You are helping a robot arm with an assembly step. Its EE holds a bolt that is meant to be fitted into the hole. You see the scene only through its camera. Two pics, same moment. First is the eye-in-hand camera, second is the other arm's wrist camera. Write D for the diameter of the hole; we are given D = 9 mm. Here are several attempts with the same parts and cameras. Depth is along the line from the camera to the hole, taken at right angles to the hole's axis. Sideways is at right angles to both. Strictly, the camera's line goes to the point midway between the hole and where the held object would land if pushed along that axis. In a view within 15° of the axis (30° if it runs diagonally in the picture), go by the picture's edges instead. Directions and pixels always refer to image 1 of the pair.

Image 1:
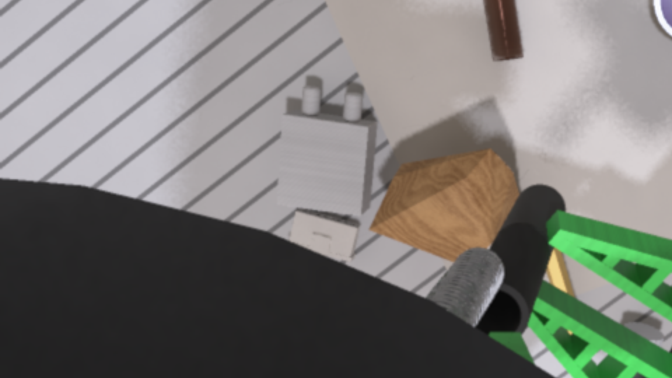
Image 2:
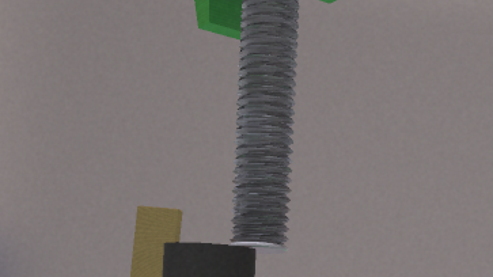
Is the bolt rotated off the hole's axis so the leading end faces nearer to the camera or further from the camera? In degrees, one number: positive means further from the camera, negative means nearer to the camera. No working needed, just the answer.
0
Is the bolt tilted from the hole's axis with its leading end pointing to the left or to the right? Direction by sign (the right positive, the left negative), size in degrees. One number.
2
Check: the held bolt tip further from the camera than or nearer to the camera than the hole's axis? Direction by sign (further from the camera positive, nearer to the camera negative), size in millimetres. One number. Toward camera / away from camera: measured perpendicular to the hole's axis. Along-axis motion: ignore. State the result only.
-6
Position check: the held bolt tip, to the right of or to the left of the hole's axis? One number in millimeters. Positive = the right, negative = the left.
-5
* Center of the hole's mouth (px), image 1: [493, 314]

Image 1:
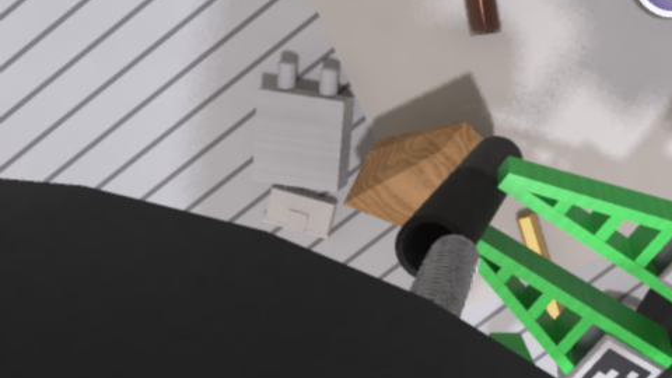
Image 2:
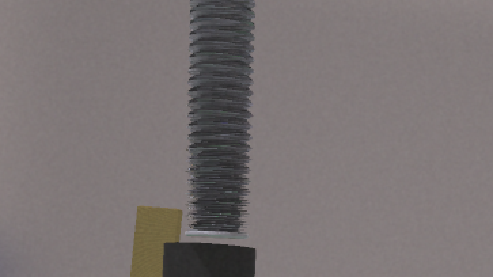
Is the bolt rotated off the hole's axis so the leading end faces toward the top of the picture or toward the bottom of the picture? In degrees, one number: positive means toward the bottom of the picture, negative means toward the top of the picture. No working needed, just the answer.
-3
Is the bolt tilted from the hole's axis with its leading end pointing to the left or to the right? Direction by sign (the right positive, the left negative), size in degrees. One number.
-3
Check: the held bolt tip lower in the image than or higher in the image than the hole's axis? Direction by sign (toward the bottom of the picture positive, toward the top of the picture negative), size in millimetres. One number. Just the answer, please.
1
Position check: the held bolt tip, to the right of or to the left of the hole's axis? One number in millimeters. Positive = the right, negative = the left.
4
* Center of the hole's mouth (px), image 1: [431, 249]

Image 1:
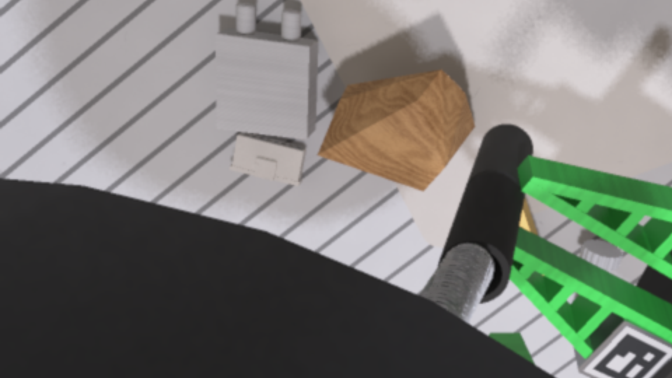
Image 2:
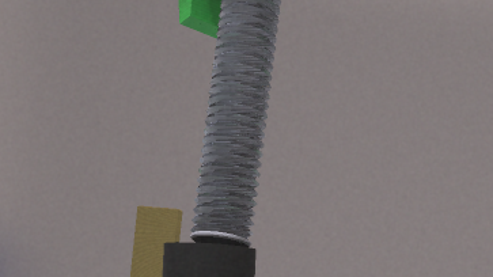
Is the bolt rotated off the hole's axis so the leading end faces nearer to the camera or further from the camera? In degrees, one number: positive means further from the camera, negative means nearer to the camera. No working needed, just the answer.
5
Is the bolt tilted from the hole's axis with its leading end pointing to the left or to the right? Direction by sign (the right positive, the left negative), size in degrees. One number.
6
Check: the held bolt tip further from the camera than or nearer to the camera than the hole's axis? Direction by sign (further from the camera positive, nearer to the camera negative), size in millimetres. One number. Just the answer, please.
-1
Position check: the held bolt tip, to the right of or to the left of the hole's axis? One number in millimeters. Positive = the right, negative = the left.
-1
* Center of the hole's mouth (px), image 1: [473, 272]

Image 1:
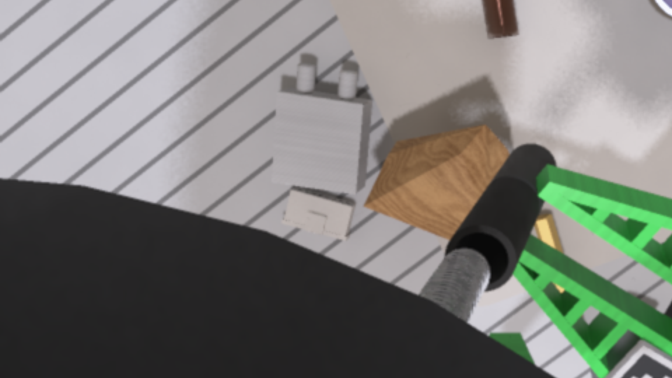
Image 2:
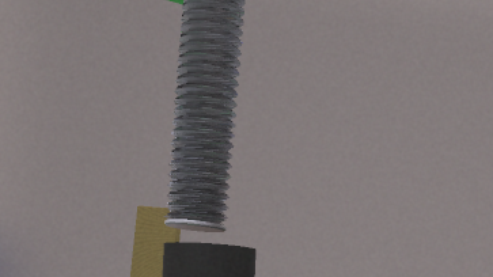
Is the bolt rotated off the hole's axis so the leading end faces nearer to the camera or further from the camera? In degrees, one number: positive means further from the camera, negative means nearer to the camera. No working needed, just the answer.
2
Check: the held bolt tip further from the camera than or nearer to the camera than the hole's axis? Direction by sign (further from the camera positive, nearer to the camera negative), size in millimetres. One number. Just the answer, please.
2
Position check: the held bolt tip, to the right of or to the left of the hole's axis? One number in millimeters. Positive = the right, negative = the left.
-1
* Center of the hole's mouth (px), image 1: [480, 258]

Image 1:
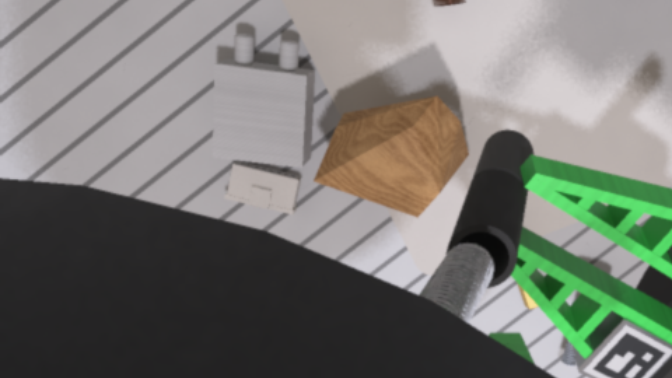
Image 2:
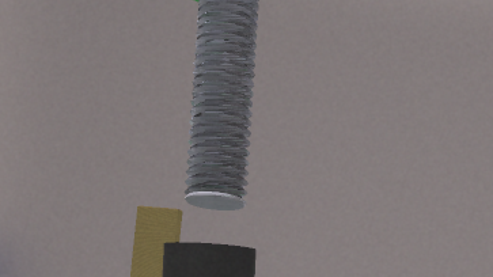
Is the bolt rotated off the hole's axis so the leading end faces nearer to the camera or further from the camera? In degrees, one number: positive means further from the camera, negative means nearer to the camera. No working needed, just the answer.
2
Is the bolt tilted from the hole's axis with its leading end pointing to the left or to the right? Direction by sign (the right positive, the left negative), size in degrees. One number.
6
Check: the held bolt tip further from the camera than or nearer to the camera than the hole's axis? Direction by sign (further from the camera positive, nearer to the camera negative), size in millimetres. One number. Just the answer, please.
-1
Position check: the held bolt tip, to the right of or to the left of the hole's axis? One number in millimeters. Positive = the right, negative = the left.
-1
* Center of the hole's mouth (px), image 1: [481, 257]
